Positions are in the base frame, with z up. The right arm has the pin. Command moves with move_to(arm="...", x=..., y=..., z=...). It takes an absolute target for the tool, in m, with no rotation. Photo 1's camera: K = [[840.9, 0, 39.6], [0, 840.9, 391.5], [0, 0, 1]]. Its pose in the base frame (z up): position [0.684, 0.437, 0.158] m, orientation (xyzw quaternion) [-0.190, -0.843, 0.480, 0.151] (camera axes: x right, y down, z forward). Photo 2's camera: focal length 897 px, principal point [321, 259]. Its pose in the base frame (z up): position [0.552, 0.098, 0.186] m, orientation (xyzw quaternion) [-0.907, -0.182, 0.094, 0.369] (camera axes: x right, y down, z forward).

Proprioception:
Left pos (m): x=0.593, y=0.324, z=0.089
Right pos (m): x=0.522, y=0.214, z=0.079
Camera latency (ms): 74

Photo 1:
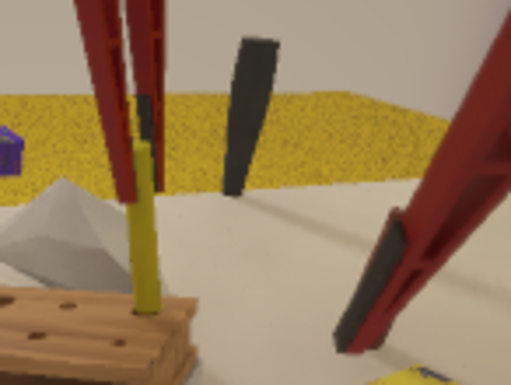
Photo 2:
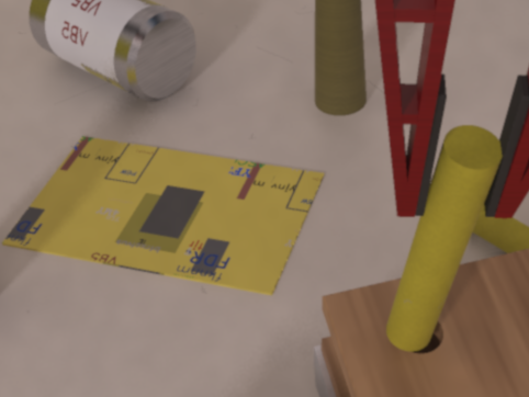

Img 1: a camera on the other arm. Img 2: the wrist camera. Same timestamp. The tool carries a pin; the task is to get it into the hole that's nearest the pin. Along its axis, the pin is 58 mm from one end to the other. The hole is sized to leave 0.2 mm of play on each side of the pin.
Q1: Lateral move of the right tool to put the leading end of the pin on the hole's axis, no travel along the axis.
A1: move_to(arm="right", x=0.524, y=0.215, z=0.079)

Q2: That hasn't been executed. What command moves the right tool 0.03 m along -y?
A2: move_to(arm="right", x=0.522, y=0.184, z=0.079)
